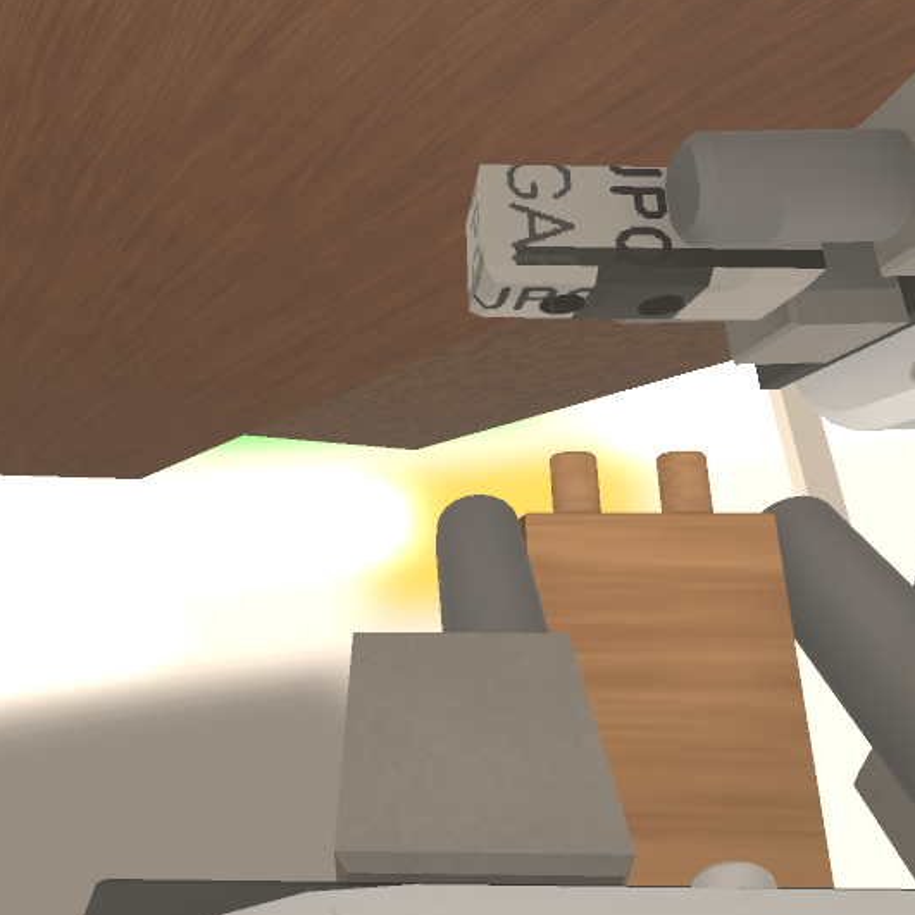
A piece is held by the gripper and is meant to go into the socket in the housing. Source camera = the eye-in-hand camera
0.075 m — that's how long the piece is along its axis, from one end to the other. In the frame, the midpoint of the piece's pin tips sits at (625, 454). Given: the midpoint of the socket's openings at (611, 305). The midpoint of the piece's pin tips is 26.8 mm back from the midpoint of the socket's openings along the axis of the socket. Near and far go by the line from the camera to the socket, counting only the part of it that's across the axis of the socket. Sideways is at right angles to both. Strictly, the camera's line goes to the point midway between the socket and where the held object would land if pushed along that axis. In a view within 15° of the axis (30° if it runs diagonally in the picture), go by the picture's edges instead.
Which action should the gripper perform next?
Turn the piece 4° clockwise, as seen from its rear end. Then push it straight in.
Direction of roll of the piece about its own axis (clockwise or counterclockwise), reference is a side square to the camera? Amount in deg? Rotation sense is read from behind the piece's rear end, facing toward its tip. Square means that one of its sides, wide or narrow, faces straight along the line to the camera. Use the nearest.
Clockwise, 17°
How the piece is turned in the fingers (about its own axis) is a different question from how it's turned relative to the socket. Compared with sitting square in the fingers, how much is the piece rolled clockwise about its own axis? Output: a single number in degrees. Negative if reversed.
-3
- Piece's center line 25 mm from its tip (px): (641, 612)
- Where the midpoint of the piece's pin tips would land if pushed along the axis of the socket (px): (611, 306)
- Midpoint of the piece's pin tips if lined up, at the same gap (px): (626, 454)
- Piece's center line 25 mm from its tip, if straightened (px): (641, 612)
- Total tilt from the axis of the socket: 0°
